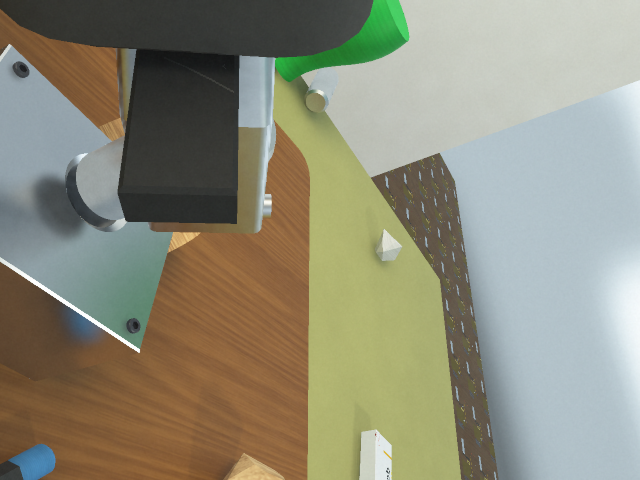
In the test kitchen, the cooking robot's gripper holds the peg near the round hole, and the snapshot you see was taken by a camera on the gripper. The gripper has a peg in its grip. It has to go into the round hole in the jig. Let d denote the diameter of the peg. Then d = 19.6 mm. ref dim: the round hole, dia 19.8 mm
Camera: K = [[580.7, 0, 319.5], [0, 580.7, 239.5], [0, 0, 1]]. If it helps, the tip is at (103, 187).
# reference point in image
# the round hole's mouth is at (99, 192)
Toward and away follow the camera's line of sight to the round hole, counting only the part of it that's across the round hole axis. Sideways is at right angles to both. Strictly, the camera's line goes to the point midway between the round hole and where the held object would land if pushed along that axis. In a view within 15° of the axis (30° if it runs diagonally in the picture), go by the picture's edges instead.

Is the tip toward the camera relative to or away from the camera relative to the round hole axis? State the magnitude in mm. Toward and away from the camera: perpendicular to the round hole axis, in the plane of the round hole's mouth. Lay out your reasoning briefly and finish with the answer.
Tip at (103, 187), round hole at (99, 192)
Gap along the axis ≈ 7.5 mm
Pushed straight in, it lands at (84, 195)
Its miss has a component of 15.0 px toward the camera
Scale that way ≈ 2.48 px/mm
Offset = 15.0 / 2.48 = 6.0 mm
So: 6.0 mm toward
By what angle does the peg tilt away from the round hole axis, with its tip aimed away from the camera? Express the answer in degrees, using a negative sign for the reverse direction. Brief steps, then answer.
If it were straight, the peg would be seen about 49° from end-on
It's seen about 41° from end-on
Its back end leans 49 - 41 = 8° toward the camera, so its tip points away from the camera
So: 8
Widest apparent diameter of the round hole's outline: 70 px
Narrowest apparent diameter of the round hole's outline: 47 px
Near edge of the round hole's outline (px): (76, 202)
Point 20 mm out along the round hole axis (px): (151, 169)
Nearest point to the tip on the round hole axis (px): (118, 184)
